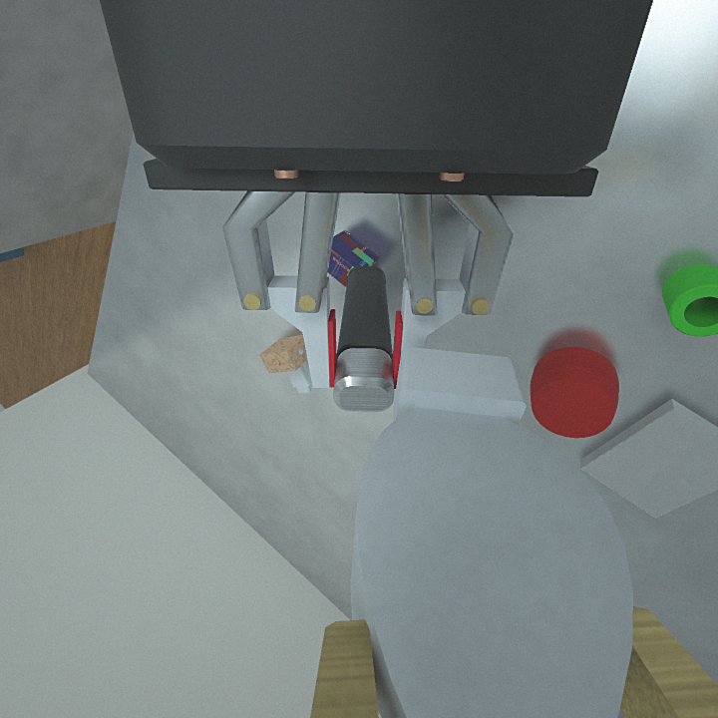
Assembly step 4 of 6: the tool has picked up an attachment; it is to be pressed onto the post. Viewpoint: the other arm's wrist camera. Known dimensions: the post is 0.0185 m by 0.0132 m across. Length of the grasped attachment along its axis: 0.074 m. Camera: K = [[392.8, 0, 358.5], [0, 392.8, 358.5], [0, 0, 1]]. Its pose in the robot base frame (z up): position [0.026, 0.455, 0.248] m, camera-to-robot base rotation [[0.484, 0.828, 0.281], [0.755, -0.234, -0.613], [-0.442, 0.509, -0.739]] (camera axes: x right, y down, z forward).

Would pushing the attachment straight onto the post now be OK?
No. Tilt the attachment's back end 6° right and 6° toward the camera, pivoting on its leading end. Roll it 3° counterclockwise, as seen from its back end. Move the attachment 0.0244 m left and 0.0055 m away from the camera. Then slide it straight on.

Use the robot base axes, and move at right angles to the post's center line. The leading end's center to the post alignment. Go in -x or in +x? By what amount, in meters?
0.0033 m -x

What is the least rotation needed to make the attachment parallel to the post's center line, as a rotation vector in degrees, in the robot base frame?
[-8, -3, 3]

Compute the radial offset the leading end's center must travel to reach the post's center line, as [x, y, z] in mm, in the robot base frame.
[-3.3, -22.6, 10.3]

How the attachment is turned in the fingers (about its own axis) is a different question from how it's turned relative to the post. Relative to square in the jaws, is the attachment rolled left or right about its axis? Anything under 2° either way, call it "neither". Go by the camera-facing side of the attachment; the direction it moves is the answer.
neither

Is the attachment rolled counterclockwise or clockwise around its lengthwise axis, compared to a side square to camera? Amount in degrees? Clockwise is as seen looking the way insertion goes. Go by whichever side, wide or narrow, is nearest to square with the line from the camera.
15° clockwise
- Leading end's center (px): (448, 384)
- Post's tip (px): (363, 398)
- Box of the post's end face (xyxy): [339, 385, 387, 411]
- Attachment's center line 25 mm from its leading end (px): (456, 458)
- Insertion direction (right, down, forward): [0.02, -0.51, 0.86]
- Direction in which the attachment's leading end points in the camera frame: [0.11, -0.61, 0.79]
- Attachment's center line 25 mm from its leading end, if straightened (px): (468, 449)
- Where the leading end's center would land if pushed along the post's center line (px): (445, 373)
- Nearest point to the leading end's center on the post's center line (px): (363, 410)
